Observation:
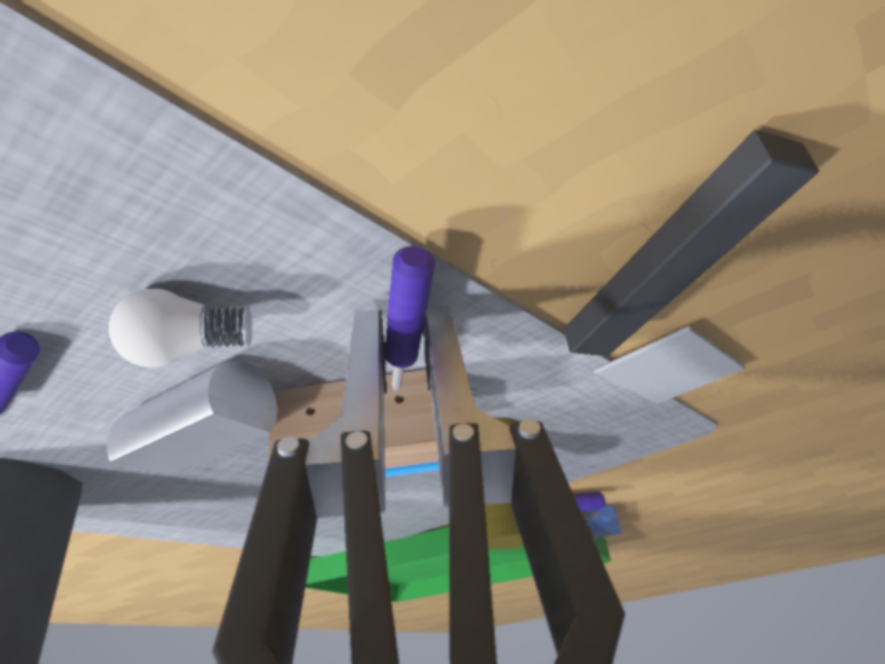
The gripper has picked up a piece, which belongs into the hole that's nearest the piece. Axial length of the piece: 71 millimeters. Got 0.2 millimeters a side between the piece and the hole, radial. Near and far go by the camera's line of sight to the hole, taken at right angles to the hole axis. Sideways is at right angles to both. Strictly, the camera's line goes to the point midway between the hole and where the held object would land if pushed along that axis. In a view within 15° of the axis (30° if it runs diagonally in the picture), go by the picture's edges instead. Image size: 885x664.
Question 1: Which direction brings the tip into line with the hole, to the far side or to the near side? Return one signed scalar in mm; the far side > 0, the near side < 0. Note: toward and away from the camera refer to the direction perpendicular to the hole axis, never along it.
1
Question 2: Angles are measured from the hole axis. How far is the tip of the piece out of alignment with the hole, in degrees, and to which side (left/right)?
13 degrees, left
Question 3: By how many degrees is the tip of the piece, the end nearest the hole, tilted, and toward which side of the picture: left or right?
13° to the left
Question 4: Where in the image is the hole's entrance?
(399, 399)
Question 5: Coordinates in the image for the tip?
(396, 391)
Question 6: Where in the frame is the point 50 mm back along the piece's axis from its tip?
(407, 306)
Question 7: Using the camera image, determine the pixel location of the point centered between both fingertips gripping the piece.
(403, 333)
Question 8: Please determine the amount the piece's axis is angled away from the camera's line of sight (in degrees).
29 degrees
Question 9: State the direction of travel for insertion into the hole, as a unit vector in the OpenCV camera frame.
[0.11, 0.52, 0.85]
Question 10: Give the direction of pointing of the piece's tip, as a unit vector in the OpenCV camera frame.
[-0.12, 0.57, 0.81]
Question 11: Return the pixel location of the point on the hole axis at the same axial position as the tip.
(395, 390)
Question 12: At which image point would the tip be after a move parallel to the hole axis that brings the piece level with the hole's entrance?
(399, 400)
